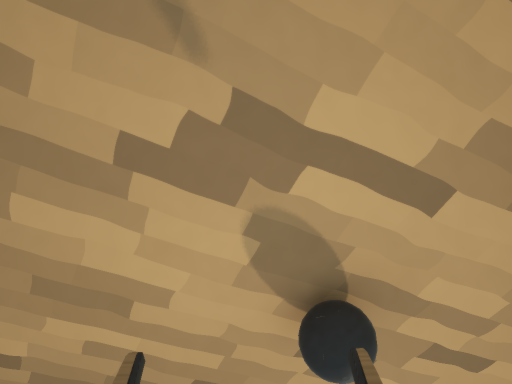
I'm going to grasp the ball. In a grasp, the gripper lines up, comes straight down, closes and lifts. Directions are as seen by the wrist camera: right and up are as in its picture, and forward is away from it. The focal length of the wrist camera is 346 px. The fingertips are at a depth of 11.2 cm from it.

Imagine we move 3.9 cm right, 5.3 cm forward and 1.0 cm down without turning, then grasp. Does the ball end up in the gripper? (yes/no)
yes

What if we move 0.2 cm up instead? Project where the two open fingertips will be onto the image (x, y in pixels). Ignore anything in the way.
[144, 350] and [348, 346]

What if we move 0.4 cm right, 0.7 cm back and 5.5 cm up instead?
[150, 183] and [368, 182]

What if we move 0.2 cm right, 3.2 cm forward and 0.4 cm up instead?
[173, 309] and [332, 307]

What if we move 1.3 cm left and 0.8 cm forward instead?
[113, 345] and [305, 341]

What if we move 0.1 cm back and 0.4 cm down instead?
[143, 369] and [350, 365]
